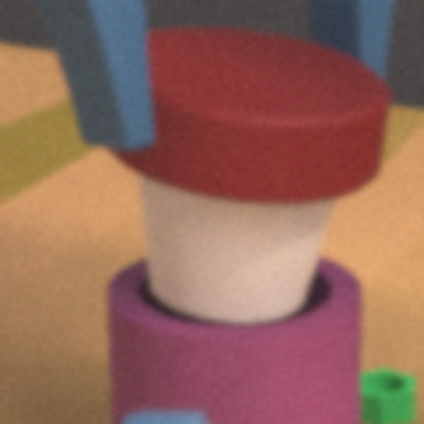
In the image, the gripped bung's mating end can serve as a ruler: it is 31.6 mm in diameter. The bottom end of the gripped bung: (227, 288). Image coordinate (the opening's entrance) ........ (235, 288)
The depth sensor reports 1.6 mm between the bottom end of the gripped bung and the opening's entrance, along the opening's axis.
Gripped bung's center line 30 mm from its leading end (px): (246, 116)
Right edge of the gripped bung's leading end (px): (303, 295)
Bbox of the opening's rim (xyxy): [137, 254, 332, 326]
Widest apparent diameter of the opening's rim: 195 px
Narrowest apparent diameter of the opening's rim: 72 px
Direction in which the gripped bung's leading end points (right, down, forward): [-0.17, 0.89, 0.42]
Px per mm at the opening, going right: 6.1
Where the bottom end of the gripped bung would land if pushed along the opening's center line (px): (227, 297)
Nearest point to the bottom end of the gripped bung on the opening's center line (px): (235, 279)
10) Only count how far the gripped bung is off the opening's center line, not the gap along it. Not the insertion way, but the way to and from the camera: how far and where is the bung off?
4.0 mm too close to the camera
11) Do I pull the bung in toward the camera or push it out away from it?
Push it out away from the camera, 4.0 mm.
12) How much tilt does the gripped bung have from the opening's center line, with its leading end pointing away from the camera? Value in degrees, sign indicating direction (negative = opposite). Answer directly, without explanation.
2
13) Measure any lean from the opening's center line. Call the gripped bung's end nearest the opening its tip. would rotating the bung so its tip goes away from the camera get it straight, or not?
no
